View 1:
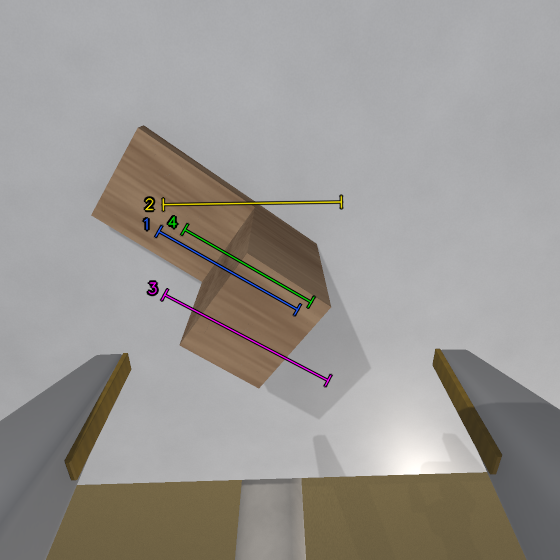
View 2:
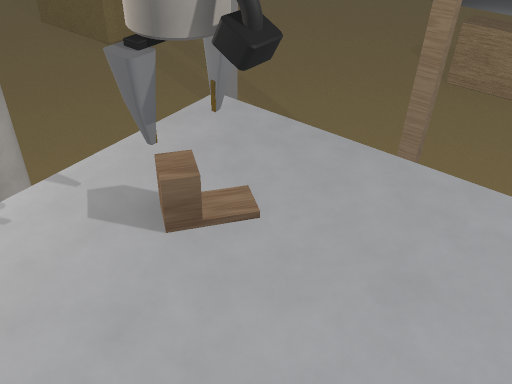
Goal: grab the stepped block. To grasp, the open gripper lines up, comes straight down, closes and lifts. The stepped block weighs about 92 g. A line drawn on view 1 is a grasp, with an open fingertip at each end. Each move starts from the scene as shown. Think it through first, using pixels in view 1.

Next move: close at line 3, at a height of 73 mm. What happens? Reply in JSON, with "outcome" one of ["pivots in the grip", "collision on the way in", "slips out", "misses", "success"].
Open fingertips: (164, 294) and (328, 380)
Way in: clear.
Between the pads: nothing. They close 7 mm short of it.
Answer: {"outcome": "misses"}

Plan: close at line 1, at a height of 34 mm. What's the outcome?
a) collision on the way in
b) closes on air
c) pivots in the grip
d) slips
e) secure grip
Open fingertips: (158, 231) and (297, 309)
Way in: clear.
The fingers overlap it by 32 mm from their tips.
Width at the pads: 38 mm
Once gripped, the pads press on it head-on.
Weight: about 92 g
Center of mass: (241, 272), 11 mm horizontally from the middle of where it's gripped
The pads can hold that.
Answer: e

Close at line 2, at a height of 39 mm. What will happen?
Open fingertips: (163, 204) and (341, 202)
Way in: clear.
Between the pads: nothing. They close 8 mm to the side of it.
Answer: The fingers miss it, and close on air.
